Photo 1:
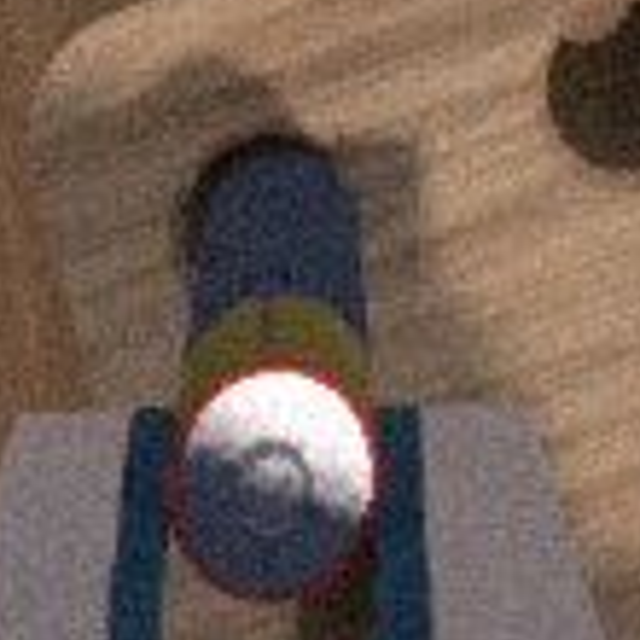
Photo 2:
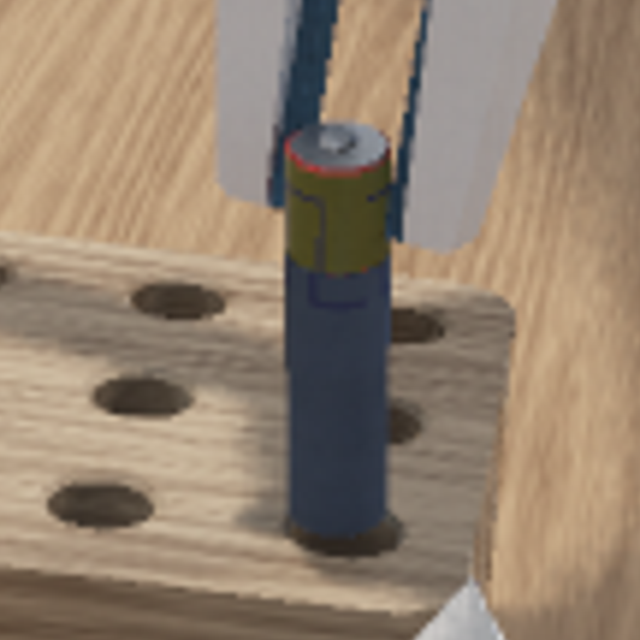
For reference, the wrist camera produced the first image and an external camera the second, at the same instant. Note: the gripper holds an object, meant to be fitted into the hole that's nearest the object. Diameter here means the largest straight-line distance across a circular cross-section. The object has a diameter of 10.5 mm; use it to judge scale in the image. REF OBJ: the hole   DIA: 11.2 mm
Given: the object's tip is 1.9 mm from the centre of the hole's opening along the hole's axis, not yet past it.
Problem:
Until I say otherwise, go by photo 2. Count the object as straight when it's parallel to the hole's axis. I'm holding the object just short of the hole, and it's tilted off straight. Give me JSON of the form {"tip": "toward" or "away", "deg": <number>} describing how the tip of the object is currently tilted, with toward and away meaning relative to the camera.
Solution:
{"tip": "away", "deg": 8}
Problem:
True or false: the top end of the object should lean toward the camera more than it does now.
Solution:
False
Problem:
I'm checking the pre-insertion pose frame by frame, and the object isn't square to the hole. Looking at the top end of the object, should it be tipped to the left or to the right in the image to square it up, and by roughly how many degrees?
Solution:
To the right, about 3°
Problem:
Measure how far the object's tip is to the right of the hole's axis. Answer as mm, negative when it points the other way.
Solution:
-1
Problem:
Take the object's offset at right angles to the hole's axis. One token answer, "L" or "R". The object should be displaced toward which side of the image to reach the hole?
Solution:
R
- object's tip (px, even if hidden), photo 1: (280, 239)
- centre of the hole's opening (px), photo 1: (265, 227)
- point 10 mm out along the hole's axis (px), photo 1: (262, 296)
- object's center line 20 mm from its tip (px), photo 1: (277, 332)
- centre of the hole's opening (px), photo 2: (344, 528)
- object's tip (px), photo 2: (336, 509)
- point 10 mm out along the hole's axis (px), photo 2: (351, 442)
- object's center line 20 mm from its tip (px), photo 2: (337, 349)
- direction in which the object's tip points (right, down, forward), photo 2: [-0.01, 0.85, 0.53]
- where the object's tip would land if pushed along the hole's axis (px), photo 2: (335, 525)
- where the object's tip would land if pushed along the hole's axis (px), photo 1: (280, 226)
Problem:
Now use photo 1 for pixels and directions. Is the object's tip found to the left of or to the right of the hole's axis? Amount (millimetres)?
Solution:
right, 1 mm
